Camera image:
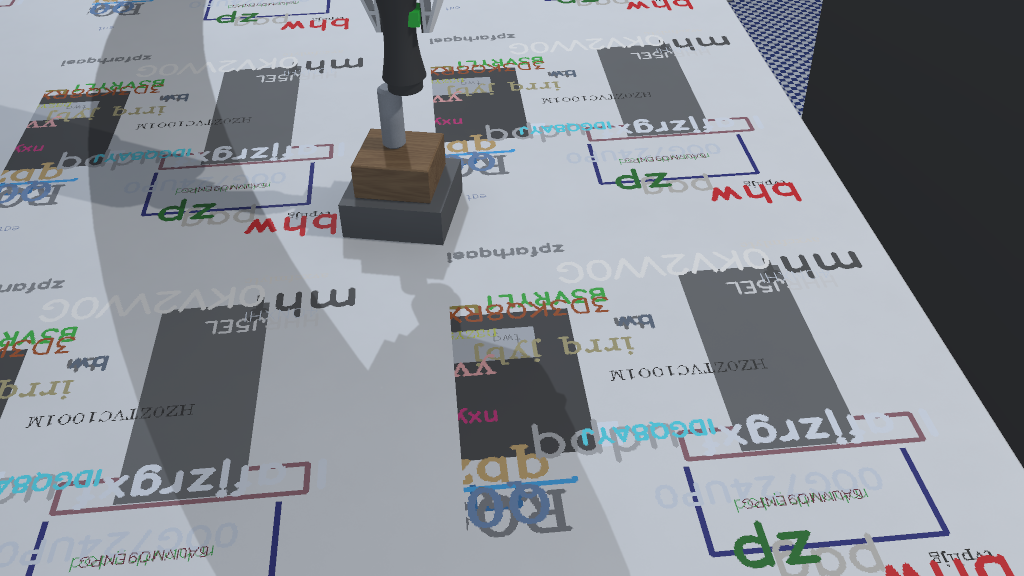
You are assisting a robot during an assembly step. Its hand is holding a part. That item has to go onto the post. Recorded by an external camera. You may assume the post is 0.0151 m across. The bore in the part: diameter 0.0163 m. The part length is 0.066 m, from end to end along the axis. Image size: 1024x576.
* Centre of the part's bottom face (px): (405, 87)
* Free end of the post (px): (388, 86)
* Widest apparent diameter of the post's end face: 18 px
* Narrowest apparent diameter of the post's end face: 8 px
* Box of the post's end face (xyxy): [379, 82, 397, 90]
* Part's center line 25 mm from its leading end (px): (401, 50)
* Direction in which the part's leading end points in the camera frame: [0.03, 0.78, 0.63]
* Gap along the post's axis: 1 mm
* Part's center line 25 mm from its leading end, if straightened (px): (402, 50)
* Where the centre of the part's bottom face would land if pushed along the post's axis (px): (405, 89)

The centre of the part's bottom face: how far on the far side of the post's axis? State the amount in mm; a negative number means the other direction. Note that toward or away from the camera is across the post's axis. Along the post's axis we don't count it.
-6

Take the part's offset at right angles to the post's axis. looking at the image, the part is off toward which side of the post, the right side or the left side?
the right side

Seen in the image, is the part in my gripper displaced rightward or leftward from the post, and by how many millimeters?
Rightward, 10 mm
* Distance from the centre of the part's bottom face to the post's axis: 12 mm
